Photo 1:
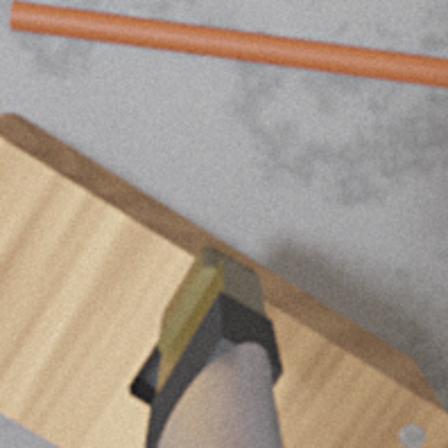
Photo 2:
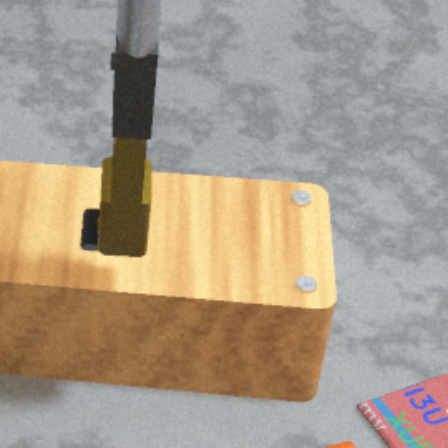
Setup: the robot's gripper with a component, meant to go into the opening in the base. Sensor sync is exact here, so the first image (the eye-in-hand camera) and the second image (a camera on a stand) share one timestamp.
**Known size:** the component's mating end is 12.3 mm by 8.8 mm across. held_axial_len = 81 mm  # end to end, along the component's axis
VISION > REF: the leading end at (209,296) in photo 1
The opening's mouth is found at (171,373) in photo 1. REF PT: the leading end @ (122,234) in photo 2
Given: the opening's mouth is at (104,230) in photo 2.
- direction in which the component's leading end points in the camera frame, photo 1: [0.00, -0.22, 0.98]
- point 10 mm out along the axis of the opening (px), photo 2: (106,192)
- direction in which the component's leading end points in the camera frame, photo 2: [0.04, 0.76, 0.64]
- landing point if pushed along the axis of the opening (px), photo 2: (118,289)
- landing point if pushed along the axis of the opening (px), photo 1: (209,271)
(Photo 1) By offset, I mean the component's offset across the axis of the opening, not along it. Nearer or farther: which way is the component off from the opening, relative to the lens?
Nearer
